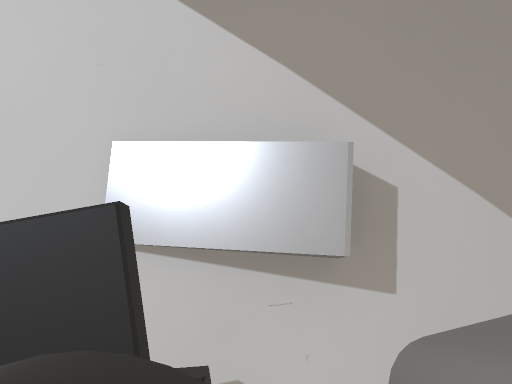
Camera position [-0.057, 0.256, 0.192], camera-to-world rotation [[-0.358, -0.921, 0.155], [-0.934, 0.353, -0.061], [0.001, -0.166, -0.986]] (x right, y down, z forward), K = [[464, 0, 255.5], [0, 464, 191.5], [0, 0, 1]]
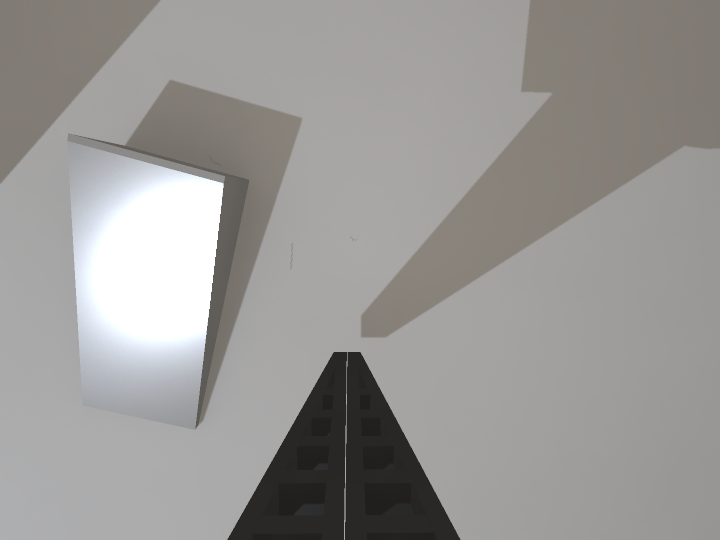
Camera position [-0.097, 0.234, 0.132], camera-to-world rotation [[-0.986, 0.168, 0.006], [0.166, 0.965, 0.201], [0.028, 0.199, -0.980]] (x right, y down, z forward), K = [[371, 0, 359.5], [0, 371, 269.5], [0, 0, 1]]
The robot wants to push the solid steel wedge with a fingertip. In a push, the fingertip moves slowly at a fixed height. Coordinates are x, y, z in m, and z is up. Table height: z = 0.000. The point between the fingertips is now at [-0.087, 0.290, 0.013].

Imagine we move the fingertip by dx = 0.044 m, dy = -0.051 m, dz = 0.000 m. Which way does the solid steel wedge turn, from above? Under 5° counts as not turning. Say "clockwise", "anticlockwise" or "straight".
anticlockwise

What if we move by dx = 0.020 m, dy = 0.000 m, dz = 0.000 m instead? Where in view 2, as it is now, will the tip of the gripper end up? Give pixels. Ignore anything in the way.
[290, 373]

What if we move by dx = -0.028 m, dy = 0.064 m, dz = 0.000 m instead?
[449, 504]

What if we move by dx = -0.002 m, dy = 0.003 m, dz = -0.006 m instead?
[353, 362]
